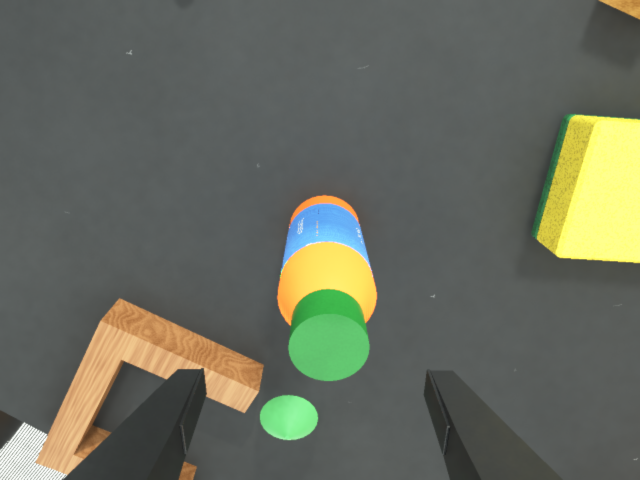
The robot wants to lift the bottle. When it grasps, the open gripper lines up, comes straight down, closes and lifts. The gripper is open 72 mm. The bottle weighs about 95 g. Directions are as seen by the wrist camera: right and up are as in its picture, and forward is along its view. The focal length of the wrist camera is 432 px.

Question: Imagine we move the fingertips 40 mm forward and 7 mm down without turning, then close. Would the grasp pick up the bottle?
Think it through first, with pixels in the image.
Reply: Open fingertips: [231, 365] and [402, 366]
Their height above the table: 92 mm
Way in: clear.
Between the pads: nothing. They close 6 mm to the side of it.
Answer: No.

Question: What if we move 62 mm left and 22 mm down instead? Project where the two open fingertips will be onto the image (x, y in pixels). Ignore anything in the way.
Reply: [15, 447] and [236, 448]

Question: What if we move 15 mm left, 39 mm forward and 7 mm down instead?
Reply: [193, 367] and [365, 368]

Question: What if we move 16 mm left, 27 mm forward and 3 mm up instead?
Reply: [181, 349] and [366, 350]

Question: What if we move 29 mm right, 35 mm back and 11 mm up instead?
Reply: [285, 382] and [575, 384]
